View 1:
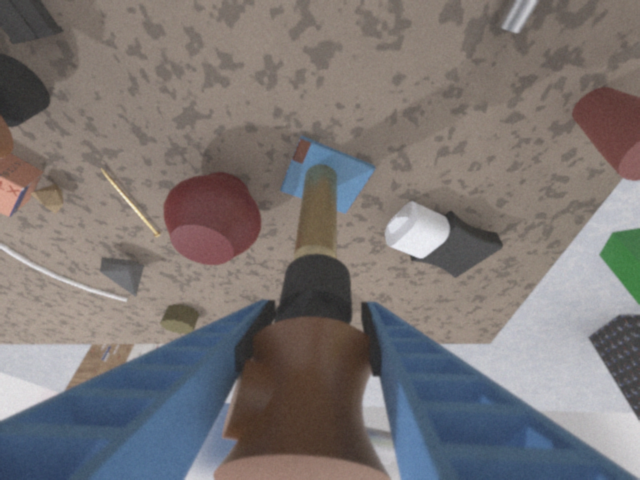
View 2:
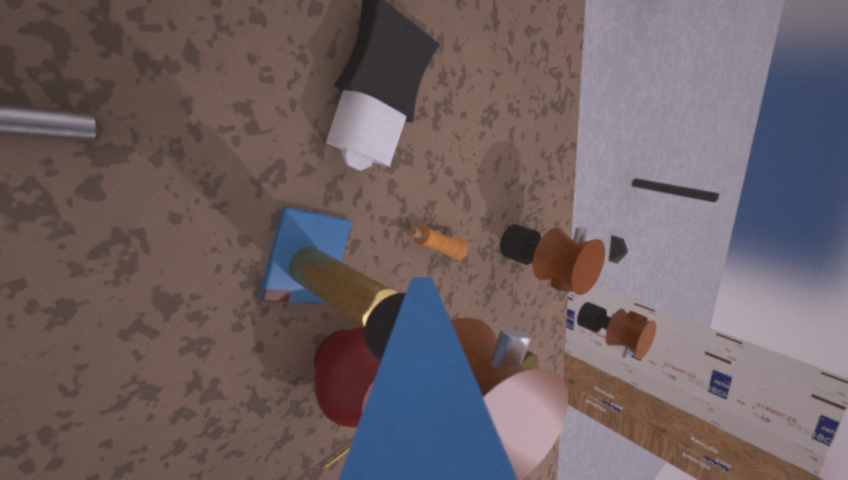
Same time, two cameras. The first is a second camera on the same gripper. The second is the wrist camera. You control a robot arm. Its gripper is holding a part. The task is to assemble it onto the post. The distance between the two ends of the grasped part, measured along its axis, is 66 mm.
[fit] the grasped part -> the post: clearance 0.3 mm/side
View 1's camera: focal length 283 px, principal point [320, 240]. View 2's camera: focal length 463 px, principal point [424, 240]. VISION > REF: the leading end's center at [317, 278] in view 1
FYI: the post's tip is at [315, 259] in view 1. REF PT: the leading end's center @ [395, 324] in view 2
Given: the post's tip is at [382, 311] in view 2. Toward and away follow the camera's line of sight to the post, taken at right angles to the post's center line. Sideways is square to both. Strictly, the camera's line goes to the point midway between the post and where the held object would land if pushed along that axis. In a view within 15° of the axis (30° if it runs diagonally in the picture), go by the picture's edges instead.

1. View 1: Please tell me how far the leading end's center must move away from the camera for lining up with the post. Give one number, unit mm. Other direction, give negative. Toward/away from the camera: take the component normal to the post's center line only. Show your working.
View 1: leading end at [317, 278], post at [315, 259]
View 2: leading end at [395, 324], post at [382, 311]
Let g be the gap along the axis, d the offset away from view 1's camera, and s the offset to the right in view 1
s ≈ 1.7 mm
In view 1 it looks 7.7 mm out along the axis: 0.78 g + 0.62 d - 0.01 s = 7.7
In view 2 it looks 1.6 mm across the axis (down is positive): -0.66 d - 0.75 s = 1.6
Solving: g = 13.4 mm, d = -4.4 mm
Answer: 4.4
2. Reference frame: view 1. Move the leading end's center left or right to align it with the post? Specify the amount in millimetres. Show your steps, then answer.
Leading end at [317, 278], post at [315, 259]
Gap along the axis ≈ 13.3 mm
Pushed straight on, it lands at [319, 253]
Its miss has a component of 3.8 px right
Scale that way ≈ 2.21 px/mm
Offset = 3.8 / 2.21 = 1.7 mm
Answer: Left, 1.7 mm
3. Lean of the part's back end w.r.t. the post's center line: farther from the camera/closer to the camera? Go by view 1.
Closer
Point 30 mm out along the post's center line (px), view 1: [310, 320]
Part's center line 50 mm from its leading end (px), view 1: [308, 408]
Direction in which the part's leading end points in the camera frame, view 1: [0.05, -0.61, 0.79]
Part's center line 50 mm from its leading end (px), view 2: [475, 399]
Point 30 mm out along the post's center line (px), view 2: [432, 342]
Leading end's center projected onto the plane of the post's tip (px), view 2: [374, 311]
